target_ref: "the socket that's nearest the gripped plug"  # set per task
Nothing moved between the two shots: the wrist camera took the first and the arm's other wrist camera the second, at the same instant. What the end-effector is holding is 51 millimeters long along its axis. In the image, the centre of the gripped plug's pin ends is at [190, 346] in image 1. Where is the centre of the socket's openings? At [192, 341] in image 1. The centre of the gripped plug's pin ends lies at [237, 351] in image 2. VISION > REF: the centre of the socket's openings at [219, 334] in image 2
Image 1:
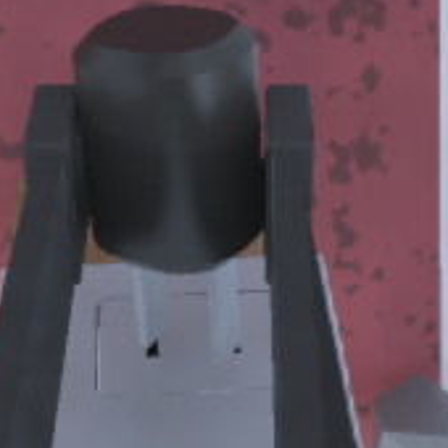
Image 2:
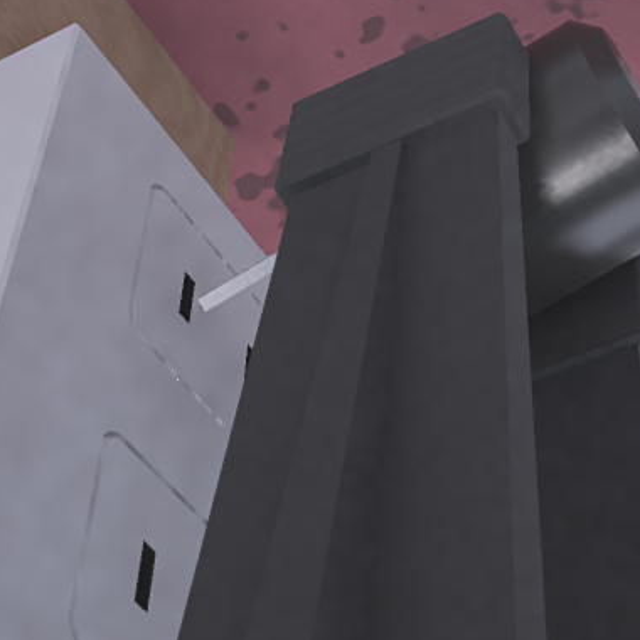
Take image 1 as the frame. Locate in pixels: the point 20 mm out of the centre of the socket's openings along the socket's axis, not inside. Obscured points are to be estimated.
[189, 238]
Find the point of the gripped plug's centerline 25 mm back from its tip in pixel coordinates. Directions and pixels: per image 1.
[177, 200]
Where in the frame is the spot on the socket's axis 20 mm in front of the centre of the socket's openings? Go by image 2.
[375, 266]
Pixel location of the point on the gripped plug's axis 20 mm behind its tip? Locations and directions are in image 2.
[393, 260]
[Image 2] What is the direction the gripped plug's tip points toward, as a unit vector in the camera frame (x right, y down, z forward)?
[-0.85, 0.50, 0.16]
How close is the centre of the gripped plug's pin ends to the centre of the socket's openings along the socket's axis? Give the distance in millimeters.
3.1 mm
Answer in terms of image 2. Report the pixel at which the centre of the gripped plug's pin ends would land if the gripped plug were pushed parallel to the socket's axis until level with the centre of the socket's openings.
[213, 362]
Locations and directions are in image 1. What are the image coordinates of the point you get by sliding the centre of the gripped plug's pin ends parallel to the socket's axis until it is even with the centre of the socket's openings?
[190, 361]
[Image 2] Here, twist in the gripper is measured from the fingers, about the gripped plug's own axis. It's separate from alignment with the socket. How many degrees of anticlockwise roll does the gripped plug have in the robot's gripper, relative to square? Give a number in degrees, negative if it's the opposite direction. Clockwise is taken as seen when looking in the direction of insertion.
-27
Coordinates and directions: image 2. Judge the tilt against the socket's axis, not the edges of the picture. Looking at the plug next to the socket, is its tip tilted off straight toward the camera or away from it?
Its tip is tilted off toward the camera.
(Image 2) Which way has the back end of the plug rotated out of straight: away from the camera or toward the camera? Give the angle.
Away from the camera, 5°
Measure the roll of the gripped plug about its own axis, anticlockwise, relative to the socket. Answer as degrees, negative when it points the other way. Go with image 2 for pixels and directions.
-31
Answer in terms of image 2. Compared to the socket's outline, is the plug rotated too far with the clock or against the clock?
with
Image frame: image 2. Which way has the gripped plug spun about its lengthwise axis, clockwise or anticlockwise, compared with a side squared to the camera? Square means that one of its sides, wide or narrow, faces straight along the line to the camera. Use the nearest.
anticlockwise
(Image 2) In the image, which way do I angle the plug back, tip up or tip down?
Tip up
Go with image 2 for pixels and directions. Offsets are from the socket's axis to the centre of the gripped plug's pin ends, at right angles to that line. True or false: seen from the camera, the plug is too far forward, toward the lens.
True
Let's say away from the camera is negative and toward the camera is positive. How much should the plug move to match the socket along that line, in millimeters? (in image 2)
-4.1 mm
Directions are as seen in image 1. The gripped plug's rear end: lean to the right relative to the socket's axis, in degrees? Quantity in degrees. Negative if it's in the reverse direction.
-3
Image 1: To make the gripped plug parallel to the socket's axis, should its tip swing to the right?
no
